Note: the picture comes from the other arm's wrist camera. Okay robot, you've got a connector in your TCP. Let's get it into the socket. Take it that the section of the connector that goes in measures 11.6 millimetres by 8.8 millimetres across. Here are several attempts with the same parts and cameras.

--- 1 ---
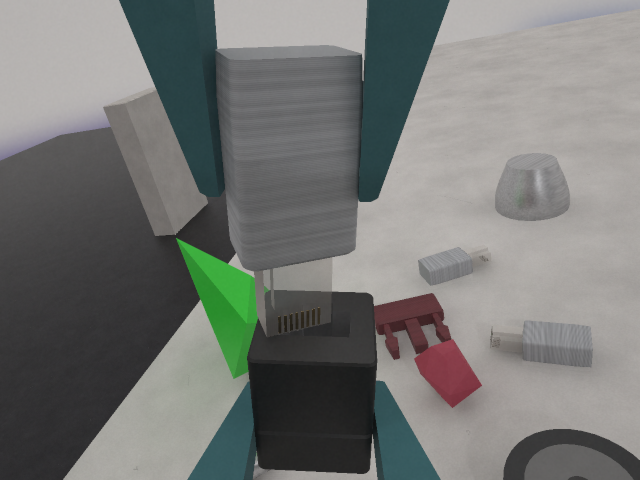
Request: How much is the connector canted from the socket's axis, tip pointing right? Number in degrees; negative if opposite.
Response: -1
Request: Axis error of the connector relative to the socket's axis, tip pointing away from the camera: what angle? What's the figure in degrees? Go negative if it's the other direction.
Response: 0
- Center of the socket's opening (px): (315, 322)

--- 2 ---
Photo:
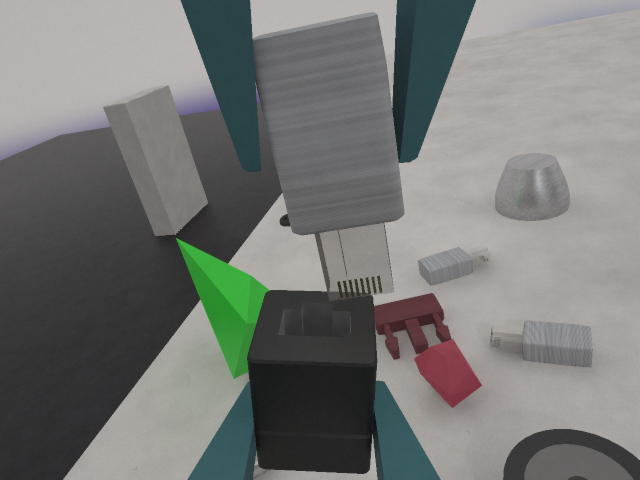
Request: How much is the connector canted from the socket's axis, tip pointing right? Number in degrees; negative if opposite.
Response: 11
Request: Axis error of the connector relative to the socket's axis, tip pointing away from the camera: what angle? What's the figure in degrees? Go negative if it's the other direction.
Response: -1
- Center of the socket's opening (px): (315, 322)

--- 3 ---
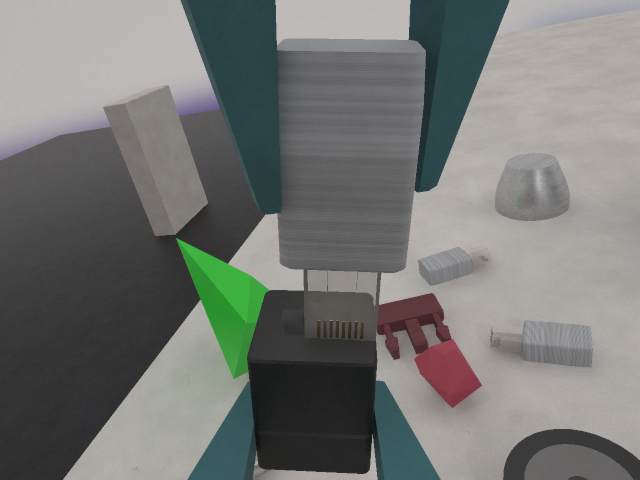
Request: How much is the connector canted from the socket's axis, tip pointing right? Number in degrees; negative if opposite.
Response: -1
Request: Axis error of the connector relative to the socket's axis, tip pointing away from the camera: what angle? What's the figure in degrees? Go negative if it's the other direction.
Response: 1
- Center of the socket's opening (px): (315, 322)

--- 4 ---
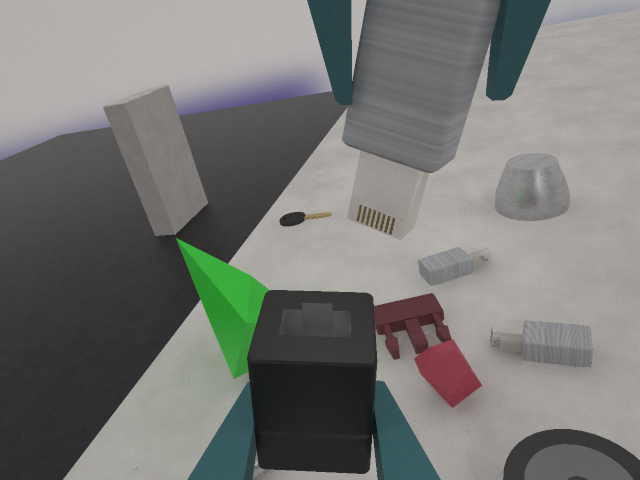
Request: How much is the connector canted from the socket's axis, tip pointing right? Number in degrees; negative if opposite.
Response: -9
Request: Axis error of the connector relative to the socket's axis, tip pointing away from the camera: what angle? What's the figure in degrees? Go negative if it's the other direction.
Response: 1
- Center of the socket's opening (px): (315, 322)

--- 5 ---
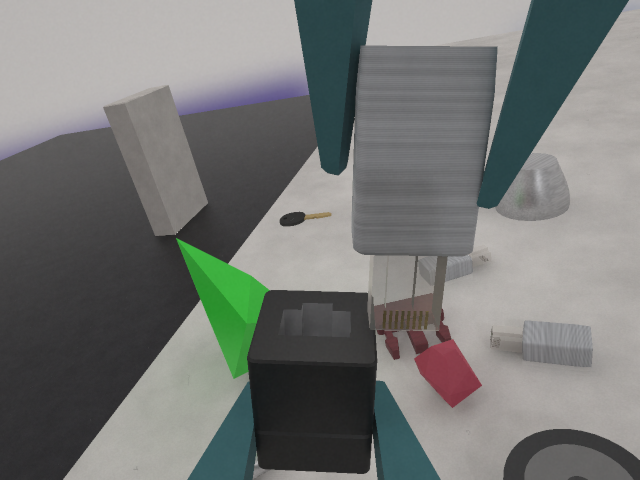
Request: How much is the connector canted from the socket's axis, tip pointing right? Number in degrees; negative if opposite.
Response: 0
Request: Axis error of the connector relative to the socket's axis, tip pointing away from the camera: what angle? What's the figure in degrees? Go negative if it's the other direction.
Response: -6
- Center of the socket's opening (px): (315, 322)

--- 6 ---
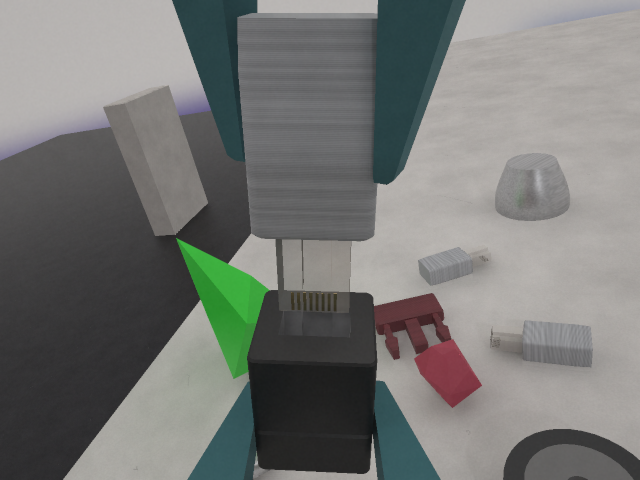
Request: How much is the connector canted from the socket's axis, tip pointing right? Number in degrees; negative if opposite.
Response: 0
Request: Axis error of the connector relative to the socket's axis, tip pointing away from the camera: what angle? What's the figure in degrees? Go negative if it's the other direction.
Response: 0
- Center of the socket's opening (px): (315, 322)

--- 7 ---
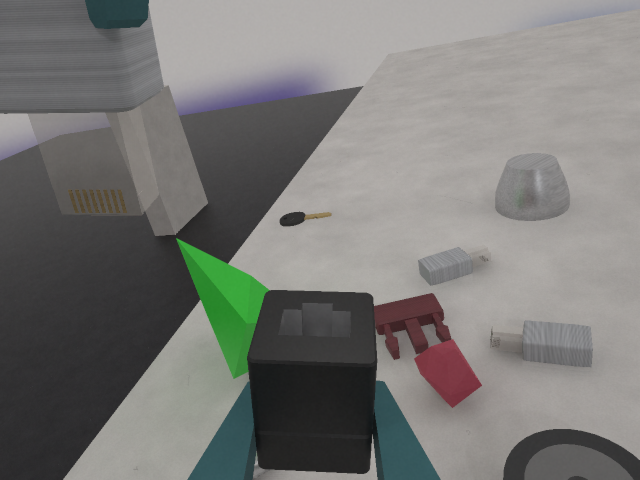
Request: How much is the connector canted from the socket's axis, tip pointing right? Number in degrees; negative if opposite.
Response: 2
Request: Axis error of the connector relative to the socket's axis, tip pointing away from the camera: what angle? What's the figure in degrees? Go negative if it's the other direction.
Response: 1
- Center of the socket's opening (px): (315, 322)
